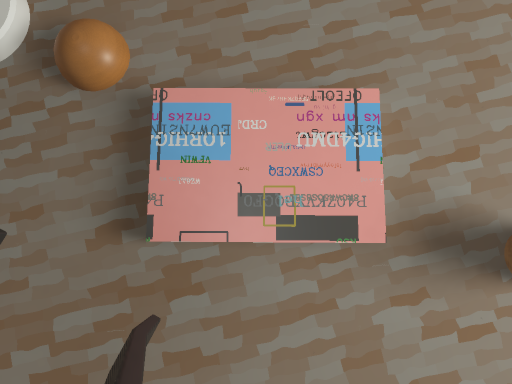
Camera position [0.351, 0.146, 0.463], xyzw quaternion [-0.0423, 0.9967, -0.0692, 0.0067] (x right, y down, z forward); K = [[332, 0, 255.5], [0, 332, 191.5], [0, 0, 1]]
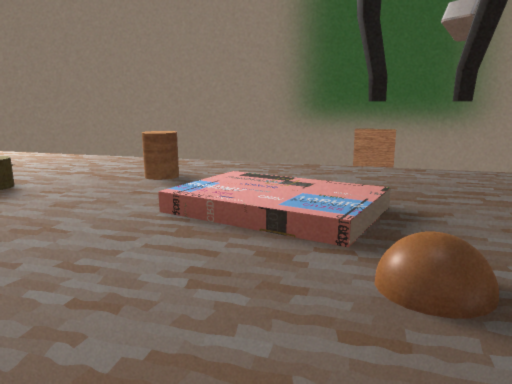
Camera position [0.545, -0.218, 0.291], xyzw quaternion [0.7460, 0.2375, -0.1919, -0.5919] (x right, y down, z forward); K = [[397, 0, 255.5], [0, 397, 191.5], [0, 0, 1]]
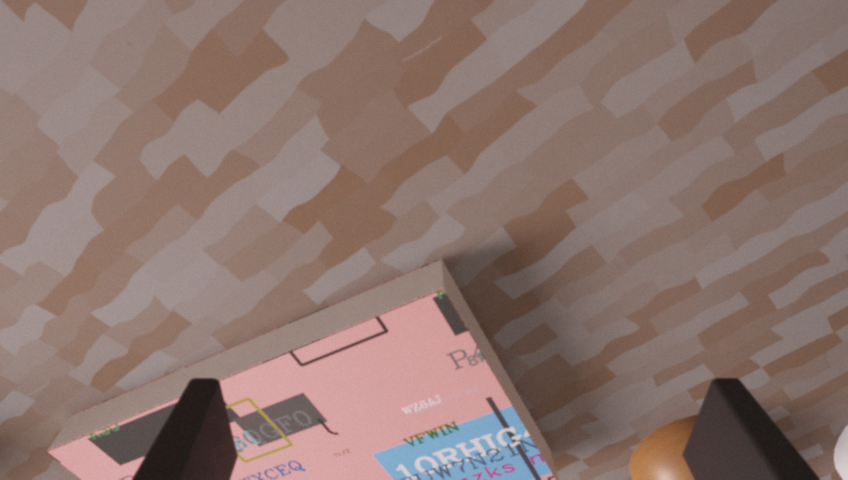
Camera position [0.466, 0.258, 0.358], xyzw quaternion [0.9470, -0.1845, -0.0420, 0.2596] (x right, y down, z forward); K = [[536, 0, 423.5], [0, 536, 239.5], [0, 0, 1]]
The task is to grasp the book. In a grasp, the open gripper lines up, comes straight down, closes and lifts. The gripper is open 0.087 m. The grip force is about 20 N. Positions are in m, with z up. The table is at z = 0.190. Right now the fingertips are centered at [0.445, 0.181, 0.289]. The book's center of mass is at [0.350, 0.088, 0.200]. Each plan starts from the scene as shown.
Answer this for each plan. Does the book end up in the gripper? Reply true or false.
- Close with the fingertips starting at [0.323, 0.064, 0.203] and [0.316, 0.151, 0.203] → false
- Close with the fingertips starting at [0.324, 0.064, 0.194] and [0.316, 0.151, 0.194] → false
